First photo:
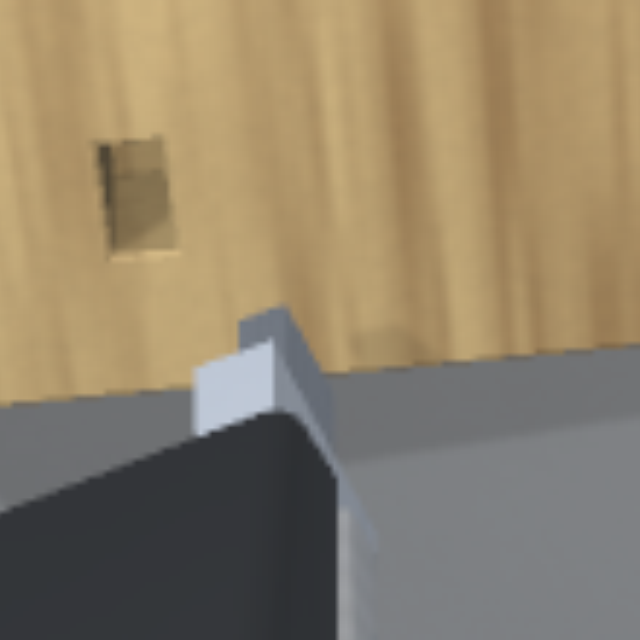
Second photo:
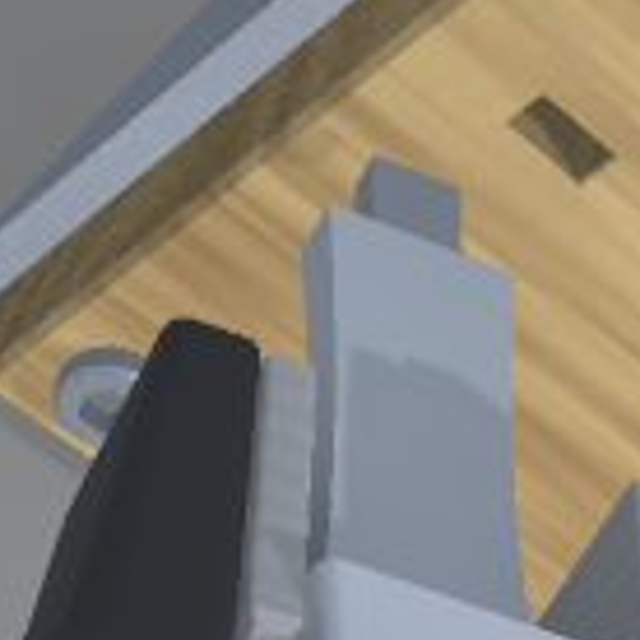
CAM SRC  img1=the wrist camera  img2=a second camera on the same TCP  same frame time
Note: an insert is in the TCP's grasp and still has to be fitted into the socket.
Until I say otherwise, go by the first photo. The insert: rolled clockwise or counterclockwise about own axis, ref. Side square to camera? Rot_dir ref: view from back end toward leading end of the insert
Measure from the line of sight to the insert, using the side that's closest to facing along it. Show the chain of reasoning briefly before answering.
Across its leading end, its midline runs from (262, 362) to (309, 345)
Square to the camera, that would run from (260, 354) to (311, 354)
So it's rolled about 24° counterclockwise
Answer: Counterclockwise

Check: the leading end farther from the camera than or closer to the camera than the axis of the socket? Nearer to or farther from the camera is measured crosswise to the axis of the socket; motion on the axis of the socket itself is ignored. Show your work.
The first photo: leading end at (286, 354), socket at (137, 200)
The second photo: leading end at (407, 184), socket at (559, 141)
Let g be the gap along the axis, d the offset away from the first photo's camera, and s the offset to the right in the first photo
s ≈ 5.8 mm
In the first photo it looks 6.1 mm out along the axis: 0.56 g + 0.82 d - 0.03 s = 6.1
In the second photo it looks 1.9 mm out along the axis: 0.61 g - 0.63 d + 0.48 s = 1.9
Solving: g = 3.8 mm, d = 5.1 mm
Answer: Farther

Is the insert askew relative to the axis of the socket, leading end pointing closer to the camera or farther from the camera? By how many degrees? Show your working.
Leading end at (286, 354)
10 mm back along its center line: (285, 516)
If it were straight, that would be at (296, 518)
The difference has a component of 2.1 px closer to the camera
At about 20.96 px/mm, that's 2.1 / 20.96 = 0.1 mm
Its back end leans asin(0.1 / 10) = 1° that way, so its leading end points farther from the camera
Answer: 1° farther

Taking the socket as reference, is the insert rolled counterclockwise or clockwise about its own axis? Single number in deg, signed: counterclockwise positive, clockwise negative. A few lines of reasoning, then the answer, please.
Across its leading end, its midline runs from (262, 362) to (309, 345)
Matched to the socket, that would run from (260, 356) to (311, 352)
So it's rolled about 18° counterclockwise
Answer: 18

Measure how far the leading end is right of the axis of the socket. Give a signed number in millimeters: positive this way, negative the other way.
5.8

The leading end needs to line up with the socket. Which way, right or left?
Left

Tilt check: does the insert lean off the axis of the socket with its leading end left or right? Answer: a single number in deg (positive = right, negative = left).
2
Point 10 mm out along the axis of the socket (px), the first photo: (136, 352)
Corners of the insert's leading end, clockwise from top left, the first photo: (238, 317), (285, 300), (333, 390), (286, 406)
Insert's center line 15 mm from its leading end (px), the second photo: (410, 391)
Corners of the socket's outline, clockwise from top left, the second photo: (505, 125), (542, 96), (613, 157), (577, 184)
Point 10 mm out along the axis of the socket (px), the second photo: (564, 270)
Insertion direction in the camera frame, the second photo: [0.03, -0.52, 0.85]
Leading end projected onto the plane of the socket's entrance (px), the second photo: (410, 137)
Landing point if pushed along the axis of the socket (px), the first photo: (282, 297)
